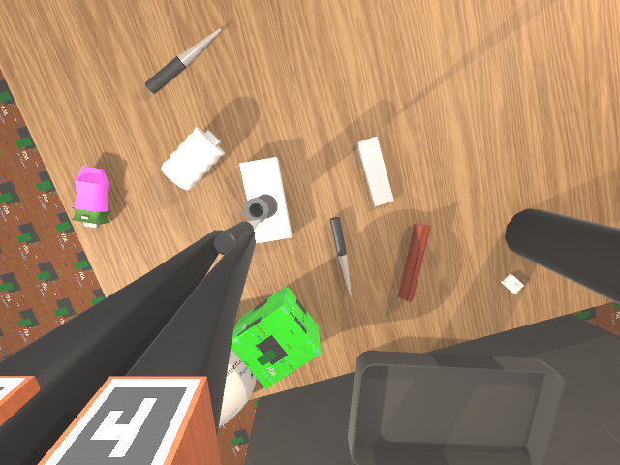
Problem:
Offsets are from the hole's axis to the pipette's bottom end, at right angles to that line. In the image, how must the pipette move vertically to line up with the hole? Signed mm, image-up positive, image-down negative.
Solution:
+8.8 mm

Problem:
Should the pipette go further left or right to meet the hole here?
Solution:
left

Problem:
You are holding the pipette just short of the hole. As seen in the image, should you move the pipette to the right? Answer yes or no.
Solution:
No
